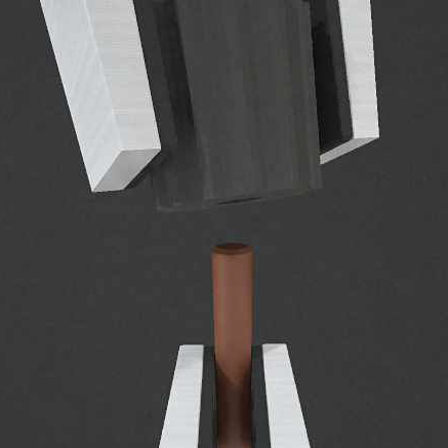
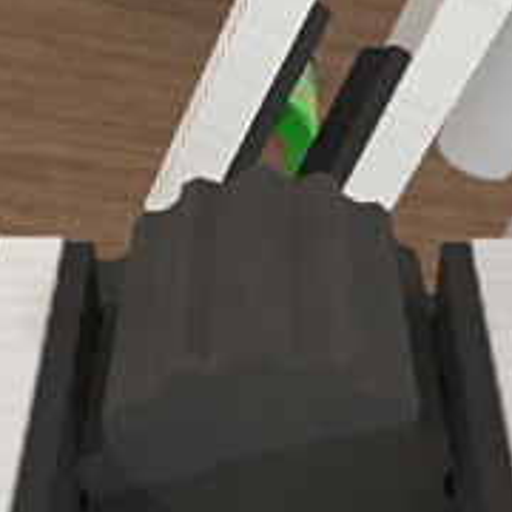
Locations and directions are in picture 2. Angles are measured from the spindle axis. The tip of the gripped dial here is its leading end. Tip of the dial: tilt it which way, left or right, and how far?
2° to the right
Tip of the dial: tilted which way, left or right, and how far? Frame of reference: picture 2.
2° to the left
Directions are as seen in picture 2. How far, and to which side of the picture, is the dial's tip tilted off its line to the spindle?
2° to the left
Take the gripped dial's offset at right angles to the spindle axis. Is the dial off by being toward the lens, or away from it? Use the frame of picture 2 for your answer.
Toward the lens, 6.9 mm.
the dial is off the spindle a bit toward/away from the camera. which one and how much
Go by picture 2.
toward, 6.9 mm
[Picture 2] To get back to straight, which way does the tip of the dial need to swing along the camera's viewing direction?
Away from the camera
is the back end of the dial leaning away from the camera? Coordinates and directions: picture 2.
yes
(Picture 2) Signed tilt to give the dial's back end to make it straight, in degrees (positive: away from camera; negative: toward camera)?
-12°
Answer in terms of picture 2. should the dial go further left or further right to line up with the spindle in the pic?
further left
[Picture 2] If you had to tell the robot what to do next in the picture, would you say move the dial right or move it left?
I'd say move it left.
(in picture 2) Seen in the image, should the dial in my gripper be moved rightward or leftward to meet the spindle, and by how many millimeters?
Leftward, 1.9 mm
